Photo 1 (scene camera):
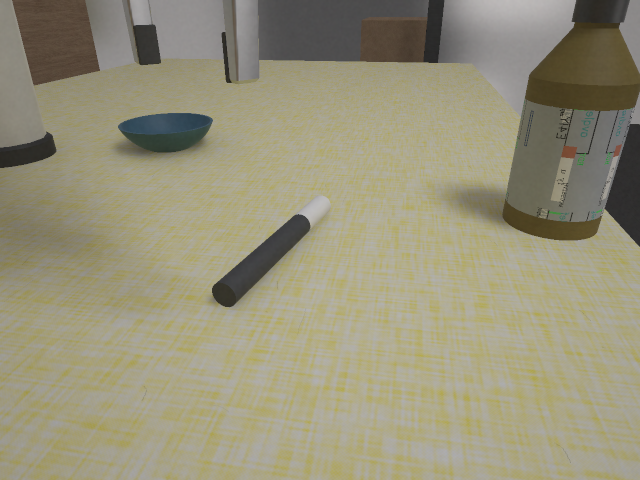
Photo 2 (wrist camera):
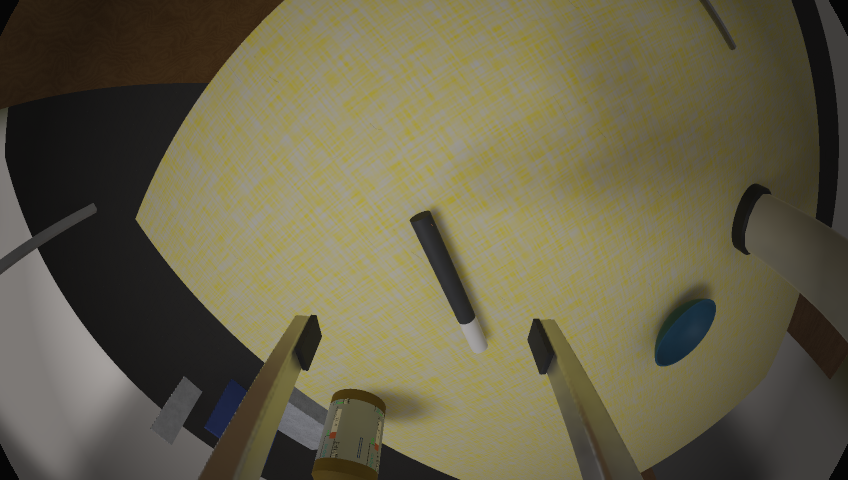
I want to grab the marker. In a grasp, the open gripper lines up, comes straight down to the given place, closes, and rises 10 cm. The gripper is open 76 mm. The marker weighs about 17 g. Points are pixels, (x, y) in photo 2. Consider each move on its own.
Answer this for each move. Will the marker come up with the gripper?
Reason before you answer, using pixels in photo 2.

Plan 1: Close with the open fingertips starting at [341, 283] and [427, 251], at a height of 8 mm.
Way in: a finger hits the marker at [436, 257].
Answer: No

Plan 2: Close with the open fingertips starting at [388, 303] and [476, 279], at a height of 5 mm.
Way in: clear.
The fingers overlap it by 11 mm from their tips.
Width at the pads: 15 mm
Once gripped, the pads press on it head-on.
Weight: about 17 g
Center of mass: [454, 292], 4 mm horizontally from the middle of where it's gripped
The pads can hold that.
Answer: Yes

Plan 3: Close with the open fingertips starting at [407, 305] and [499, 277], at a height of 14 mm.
Way in: clear.
The fingers overlap it by 2 mm from their tips.
They meet a corner or a slope.
That's too steep for friction to hold.
Answer: No
